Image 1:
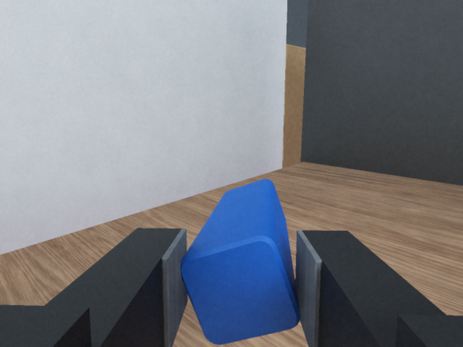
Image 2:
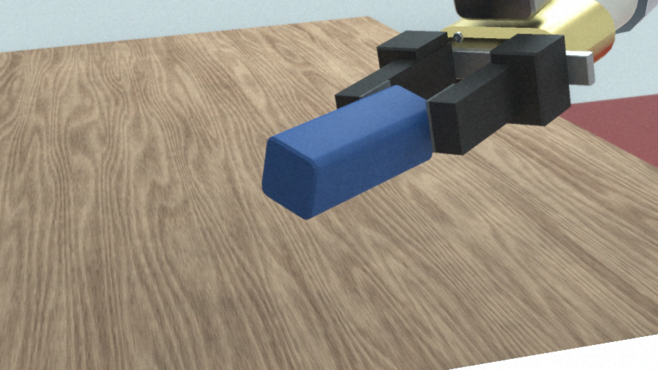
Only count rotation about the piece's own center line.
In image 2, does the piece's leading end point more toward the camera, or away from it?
toward

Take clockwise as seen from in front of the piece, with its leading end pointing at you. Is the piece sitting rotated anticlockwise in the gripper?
no
